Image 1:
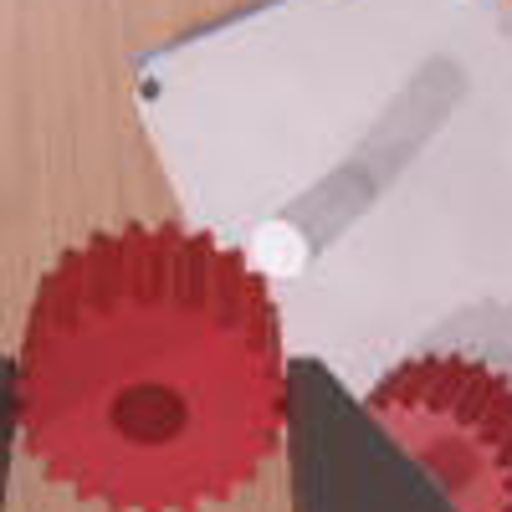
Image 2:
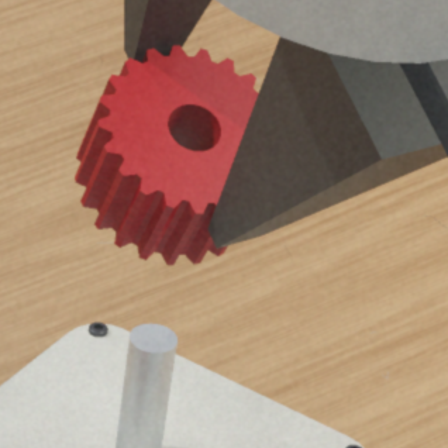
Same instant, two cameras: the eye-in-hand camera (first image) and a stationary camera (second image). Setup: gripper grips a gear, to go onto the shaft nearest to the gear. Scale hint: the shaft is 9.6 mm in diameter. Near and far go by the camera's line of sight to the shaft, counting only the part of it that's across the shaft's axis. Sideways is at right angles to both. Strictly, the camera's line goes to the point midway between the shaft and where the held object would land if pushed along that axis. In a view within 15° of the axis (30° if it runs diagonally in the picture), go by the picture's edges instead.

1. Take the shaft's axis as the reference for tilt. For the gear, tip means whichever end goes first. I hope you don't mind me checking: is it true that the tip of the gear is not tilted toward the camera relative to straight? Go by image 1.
Yes
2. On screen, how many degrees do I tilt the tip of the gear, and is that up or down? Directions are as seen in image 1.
23°, down
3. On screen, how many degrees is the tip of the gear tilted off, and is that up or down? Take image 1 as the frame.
23°, up
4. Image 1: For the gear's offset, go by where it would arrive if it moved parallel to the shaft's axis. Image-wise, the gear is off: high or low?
High
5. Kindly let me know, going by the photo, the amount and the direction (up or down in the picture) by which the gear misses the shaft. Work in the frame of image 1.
Up, 2.8 mm
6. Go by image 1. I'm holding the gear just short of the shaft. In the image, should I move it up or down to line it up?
down
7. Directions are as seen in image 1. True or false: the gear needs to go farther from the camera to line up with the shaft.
False
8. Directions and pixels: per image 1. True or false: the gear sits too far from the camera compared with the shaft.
True
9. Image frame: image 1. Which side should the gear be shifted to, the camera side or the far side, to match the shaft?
The camera side, 2.0 mm.
